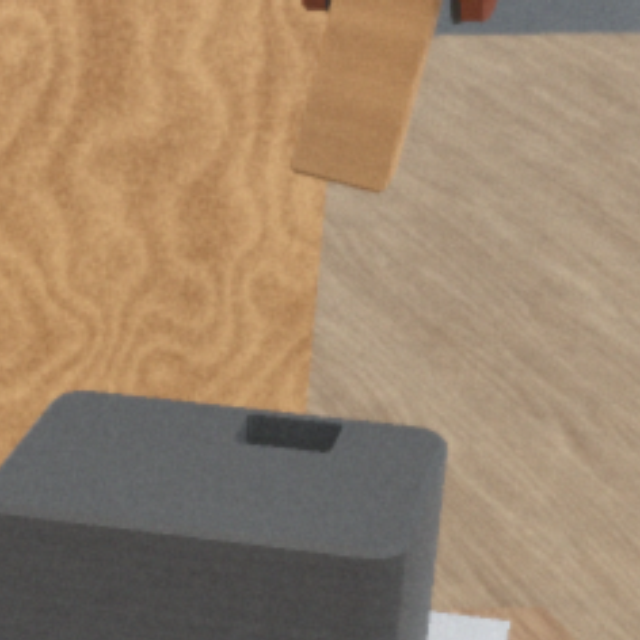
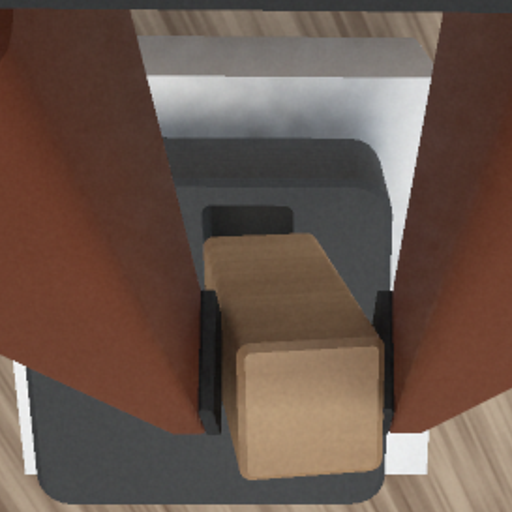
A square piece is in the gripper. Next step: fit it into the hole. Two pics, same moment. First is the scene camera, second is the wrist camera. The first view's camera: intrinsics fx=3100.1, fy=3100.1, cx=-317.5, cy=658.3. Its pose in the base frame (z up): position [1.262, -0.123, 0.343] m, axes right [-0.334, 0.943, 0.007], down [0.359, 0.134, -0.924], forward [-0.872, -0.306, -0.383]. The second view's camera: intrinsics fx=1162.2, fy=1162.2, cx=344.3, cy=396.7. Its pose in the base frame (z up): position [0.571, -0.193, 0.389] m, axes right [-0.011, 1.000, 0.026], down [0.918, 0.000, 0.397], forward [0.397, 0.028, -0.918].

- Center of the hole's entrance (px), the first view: (288, 433)
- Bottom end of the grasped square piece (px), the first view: (341, 173)
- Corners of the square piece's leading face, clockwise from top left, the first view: (305, 154), (390, 175), (378, 194), (292, 172)
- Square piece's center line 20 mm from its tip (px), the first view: (367, 77)
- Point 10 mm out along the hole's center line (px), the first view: (292, 386)
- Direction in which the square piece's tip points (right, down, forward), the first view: [-0.17, 0.89, 0.42]
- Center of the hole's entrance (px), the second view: (248, 250)
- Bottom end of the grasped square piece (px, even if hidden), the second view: (260, 288)
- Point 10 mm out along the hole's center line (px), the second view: (246, 263)
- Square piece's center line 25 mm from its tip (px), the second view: (280, 335)
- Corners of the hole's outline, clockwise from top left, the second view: (201, 205), (293, 205), (294, 293), (204, 293)
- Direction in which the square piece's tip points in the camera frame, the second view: [-0.19, -0.38, 0.91]
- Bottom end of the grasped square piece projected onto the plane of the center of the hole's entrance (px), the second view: (270, 212)
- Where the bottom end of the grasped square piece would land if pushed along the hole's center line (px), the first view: (319, 423)
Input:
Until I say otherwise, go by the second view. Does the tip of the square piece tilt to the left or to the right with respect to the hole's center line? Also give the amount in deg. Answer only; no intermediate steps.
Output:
Left, 9°
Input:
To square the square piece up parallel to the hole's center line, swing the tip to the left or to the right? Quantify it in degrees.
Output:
Right, 9°
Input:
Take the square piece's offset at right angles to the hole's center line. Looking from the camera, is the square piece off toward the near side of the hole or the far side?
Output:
Near side
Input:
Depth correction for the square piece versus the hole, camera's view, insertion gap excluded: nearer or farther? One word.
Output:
farther
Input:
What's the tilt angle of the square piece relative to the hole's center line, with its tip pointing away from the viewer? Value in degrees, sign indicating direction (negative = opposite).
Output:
2
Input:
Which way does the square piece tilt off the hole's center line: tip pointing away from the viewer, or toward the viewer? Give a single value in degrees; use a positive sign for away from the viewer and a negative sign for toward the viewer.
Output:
2
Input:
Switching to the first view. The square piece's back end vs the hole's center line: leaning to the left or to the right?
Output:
Right
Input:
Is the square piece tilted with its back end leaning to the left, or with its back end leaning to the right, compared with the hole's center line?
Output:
Right
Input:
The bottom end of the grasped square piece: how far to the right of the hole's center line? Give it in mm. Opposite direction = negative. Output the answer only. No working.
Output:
6.1
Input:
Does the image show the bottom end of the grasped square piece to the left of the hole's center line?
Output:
No
